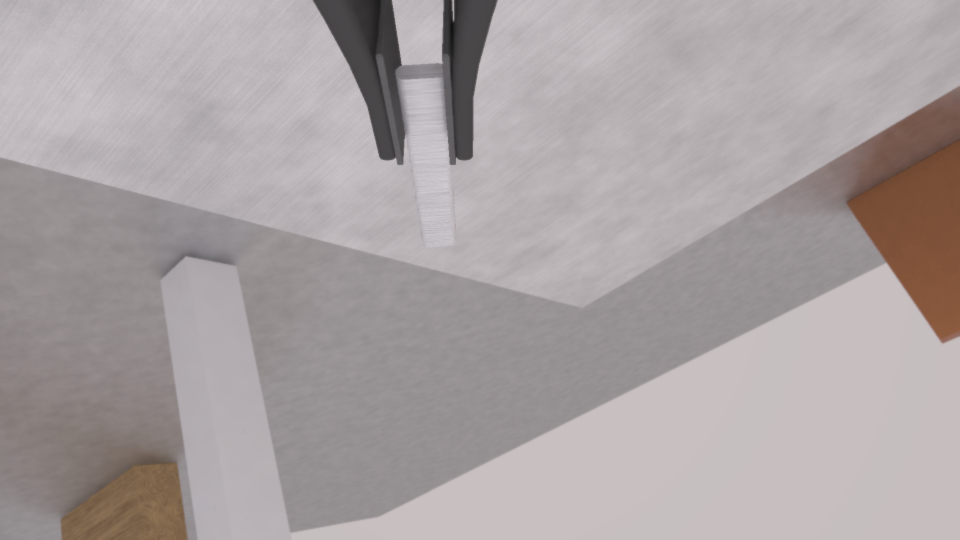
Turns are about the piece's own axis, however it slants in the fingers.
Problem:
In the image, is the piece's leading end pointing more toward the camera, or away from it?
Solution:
away
